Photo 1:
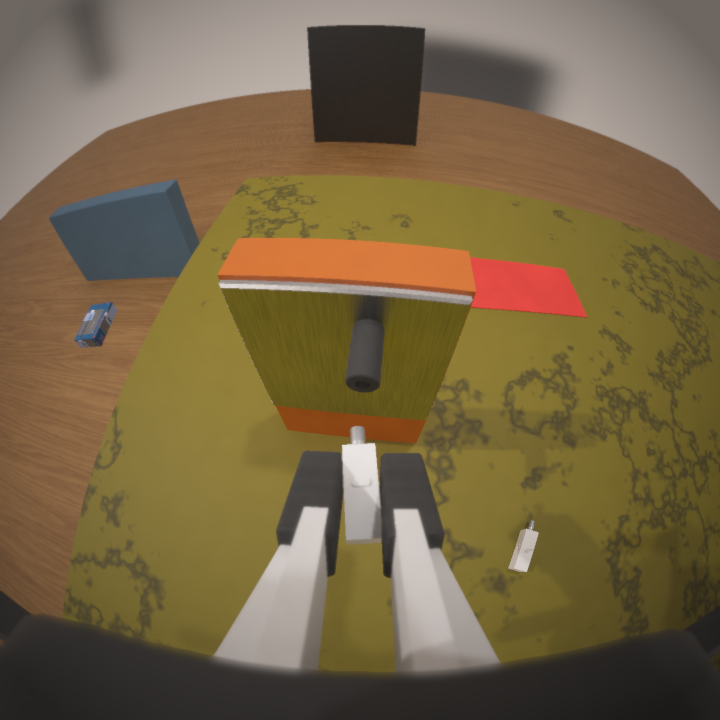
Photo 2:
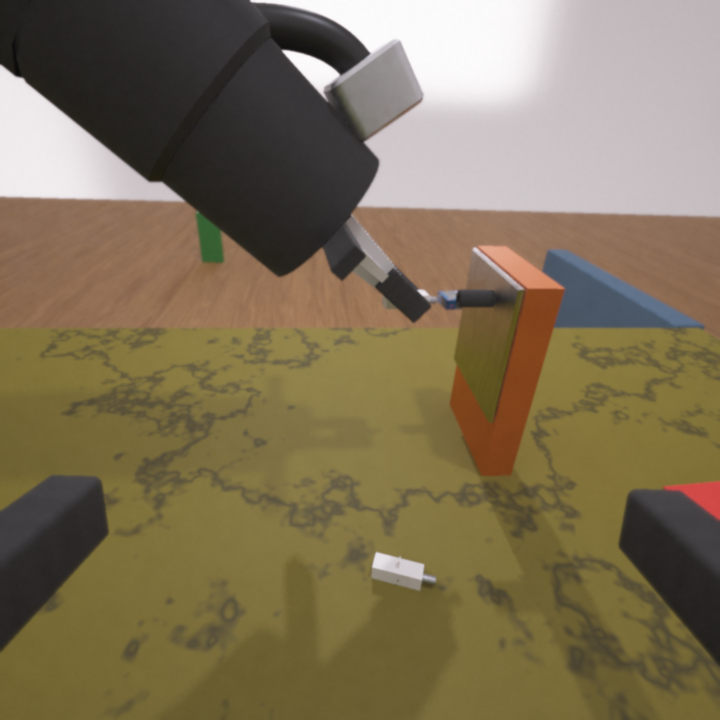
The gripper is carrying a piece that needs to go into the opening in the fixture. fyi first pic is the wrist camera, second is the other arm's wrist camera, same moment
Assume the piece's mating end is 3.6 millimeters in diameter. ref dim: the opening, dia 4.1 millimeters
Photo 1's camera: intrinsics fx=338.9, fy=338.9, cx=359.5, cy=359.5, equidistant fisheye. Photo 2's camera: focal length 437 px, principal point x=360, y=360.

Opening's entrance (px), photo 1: x=362, y=384
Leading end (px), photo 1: x=357, y=429
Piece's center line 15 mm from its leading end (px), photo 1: x=360, y=486
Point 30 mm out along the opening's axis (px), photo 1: x=348, y=498
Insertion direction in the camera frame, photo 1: [0.11, -0.83, 0.55]
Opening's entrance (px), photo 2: x=458, y=298
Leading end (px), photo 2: x=435, y=300
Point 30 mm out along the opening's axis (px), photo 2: x=402, y=297
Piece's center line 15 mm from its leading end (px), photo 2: x=408, y=299
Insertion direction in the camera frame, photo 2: [1.00, 0.00, 0.09]
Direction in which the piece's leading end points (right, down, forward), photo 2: [0.96, -0.01, 0.27]
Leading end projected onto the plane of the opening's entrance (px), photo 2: x=458, y=300
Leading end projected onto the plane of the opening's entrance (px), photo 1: x=362, y=386
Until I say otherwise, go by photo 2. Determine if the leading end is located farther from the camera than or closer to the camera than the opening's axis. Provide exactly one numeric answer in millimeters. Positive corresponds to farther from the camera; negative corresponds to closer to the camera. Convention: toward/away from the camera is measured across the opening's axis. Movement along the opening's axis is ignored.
0.4
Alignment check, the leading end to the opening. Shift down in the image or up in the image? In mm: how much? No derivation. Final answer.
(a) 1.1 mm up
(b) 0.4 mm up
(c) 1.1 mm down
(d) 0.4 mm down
a
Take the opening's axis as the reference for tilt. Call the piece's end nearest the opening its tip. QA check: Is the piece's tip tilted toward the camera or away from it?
The tip is tilted 10° away from the camera.
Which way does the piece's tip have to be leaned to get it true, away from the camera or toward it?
Toward
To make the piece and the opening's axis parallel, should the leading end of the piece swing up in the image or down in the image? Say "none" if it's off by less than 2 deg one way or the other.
none
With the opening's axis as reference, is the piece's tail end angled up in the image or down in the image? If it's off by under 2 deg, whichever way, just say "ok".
ok
